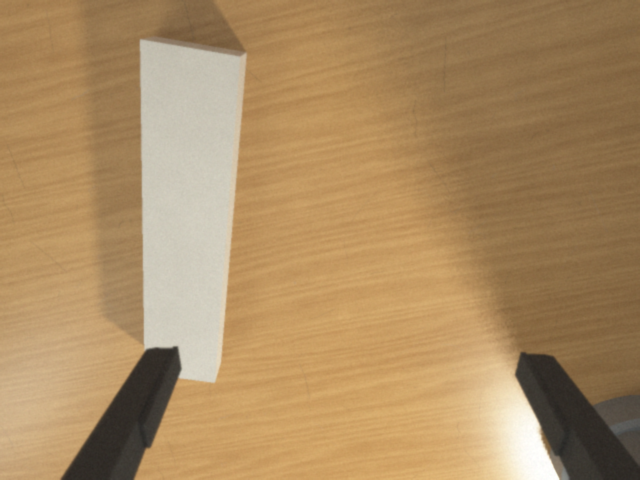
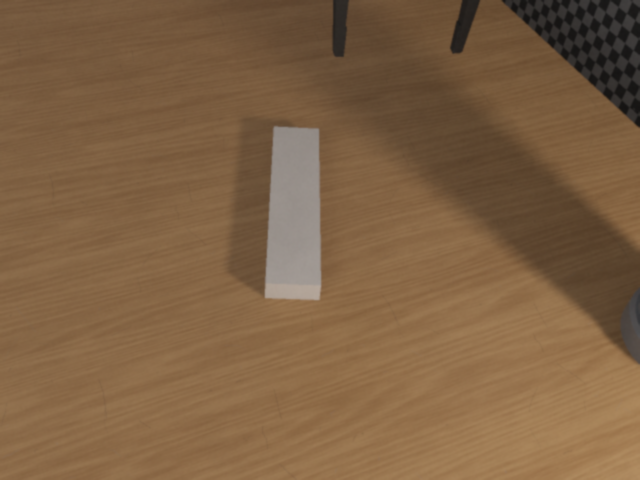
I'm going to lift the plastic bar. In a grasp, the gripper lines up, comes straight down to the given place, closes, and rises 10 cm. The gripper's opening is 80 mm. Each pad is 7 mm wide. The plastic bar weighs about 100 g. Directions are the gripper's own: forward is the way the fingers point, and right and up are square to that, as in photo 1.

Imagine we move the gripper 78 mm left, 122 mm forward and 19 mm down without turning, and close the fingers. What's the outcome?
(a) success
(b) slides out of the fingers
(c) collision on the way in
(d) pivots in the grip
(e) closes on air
a

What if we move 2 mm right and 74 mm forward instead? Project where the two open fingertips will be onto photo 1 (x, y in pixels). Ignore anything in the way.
(240, 224) and (451, 227)

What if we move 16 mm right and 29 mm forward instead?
(264, 290) and (537, 294)

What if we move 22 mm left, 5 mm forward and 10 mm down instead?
(106, 374) and (417, 379)

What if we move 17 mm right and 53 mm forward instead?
(272, 252) and (510, 256)

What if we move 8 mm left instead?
(148, 356) and (484, 362)

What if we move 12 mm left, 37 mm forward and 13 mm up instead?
(168, 236) and (438, 240)

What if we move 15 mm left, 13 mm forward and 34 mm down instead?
(157, 414) and (427, 419)

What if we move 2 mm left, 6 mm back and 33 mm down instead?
(182, 472) and (491, 478)
